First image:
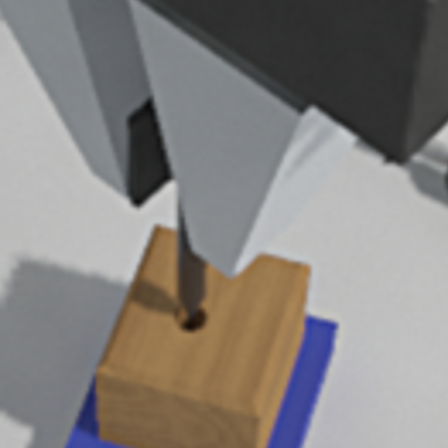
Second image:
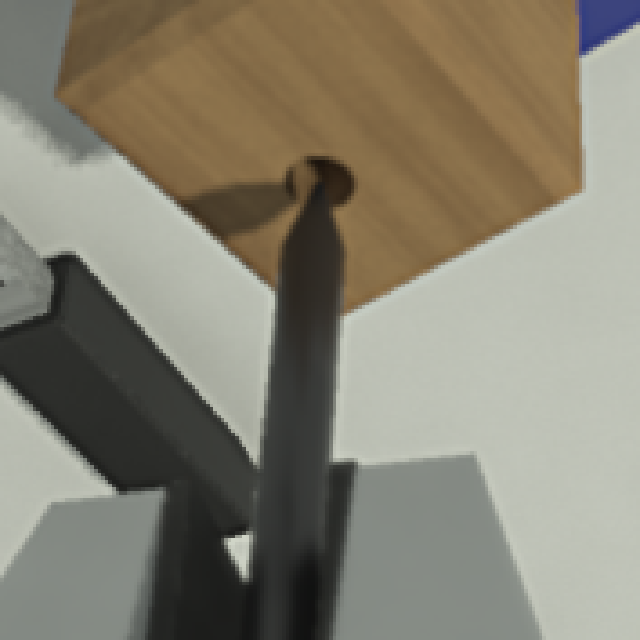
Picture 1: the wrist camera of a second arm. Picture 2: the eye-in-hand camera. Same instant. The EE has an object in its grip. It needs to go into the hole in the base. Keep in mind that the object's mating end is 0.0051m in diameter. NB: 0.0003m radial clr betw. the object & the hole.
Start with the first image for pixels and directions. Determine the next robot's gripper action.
It's lined up and straight, so guide it straight in.
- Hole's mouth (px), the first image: (190, 317)
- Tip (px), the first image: (190, 316)
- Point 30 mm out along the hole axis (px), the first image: (193, 215)
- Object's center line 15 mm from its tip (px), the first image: (191, 267)
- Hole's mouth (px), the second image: (320, 183)
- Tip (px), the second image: (319, 184)
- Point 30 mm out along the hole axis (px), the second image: (294, 482)
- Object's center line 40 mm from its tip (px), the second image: (283, 603)
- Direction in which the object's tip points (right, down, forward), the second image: [0.00, -0.82, 0.57]
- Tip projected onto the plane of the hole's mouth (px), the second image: (319, 183)
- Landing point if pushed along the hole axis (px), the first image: (190, 317)
